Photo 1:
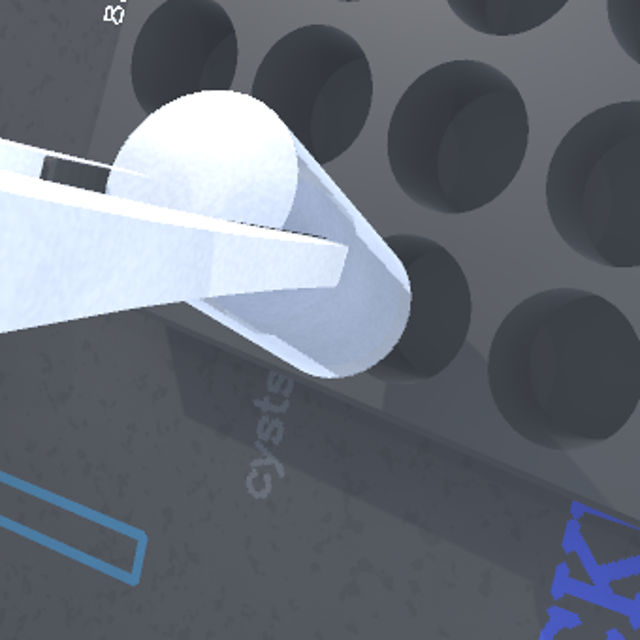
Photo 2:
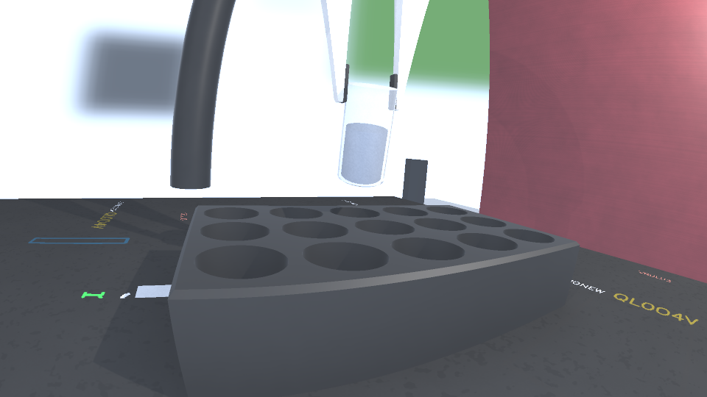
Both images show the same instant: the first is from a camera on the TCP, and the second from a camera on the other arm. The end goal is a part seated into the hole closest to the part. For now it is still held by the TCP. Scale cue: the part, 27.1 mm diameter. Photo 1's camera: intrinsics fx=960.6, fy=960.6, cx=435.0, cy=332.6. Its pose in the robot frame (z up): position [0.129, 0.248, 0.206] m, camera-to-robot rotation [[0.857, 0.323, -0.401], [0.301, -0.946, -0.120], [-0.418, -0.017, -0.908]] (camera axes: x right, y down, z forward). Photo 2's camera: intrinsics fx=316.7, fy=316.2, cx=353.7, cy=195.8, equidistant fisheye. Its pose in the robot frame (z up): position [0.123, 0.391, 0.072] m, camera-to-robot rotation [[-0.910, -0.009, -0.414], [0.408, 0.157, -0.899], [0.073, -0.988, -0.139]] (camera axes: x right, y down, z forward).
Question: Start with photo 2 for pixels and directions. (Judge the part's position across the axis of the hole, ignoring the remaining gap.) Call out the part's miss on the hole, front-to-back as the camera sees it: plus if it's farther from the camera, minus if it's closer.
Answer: +1.9 mm

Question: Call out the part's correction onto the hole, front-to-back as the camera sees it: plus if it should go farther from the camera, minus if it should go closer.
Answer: -1.9 mm

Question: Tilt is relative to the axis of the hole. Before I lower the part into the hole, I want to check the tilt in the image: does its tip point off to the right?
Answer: No

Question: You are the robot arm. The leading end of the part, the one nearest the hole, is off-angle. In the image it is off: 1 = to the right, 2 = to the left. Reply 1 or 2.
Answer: 2

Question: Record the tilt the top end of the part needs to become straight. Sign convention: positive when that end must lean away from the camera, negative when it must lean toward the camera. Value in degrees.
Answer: 17°
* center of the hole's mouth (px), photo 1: [401, 309]
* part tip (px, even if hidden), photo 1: [340, 305]
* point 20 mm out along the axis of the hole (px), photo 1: [351, 304]
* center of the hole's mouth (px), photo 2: [354, 212]
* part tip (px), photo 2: [360, 178]
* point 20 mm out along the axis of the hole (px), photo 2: [357, 177]
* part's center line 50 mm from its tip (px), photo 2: [371, 92]
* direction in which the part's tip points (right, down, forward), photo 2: [-0.11, 0.90, 0.42]
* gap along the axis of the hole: 19.6 mm
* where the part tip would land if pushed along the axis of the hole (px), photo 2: [358, 211]
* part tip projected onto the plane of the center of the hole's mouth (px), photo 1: [390, 309]

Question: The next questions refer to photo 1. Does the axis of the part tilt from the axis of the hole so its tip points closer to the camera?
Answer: no
